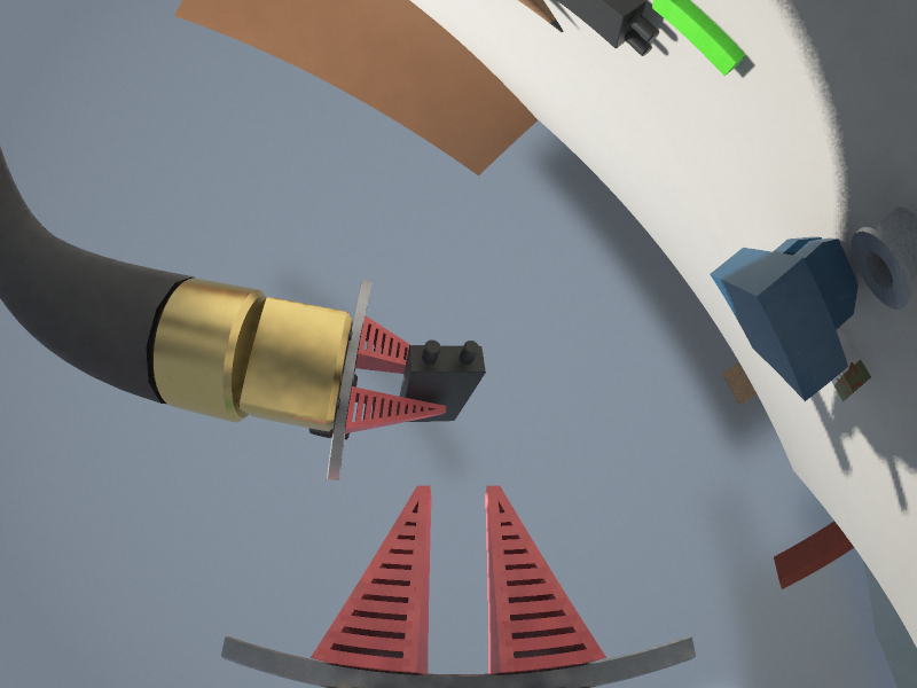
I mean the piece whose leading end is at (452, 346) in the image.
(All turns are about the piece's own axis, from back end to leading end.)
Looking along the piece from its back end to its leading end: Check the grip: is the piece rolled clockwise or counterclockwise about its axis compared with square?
clockwise

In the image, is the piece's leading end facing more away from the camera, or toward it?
toward

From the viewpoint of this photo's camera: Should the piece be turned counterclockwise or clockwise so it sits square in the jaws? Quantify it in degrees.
clockwise, 9°

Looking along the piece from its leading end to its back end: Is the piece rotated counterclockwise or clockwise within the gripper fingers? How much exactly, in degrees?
counterclockwise, 9°

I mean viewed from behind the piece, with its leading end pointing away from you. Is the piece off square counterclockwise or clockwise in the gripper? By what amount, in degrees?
clockwise, 9°
